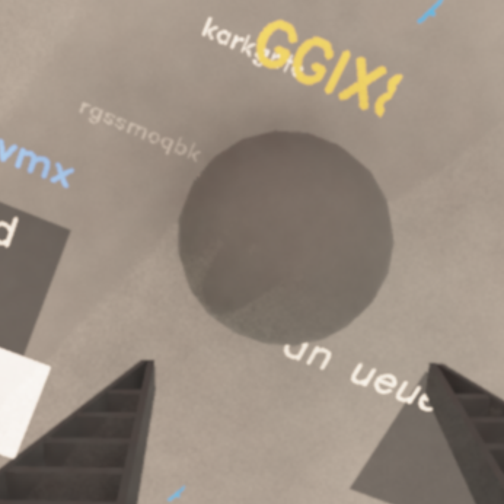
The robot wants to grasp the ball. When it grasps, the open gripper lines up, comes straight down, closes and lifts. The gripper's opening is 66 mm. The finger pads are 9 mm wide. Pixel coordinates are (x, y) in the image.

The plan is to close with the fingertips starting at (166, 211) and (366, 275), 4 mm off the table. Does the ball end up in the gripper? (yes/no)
yes
